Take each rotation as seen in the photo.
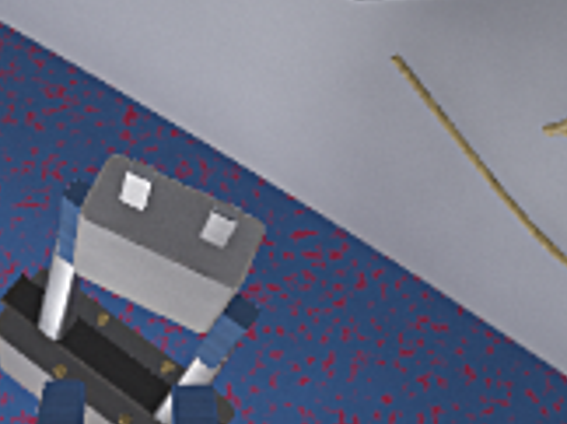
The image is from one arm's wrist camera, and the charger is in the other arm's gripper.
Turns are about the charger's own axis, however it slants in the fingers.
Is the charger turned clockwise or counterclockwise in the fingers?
Counterclockwise
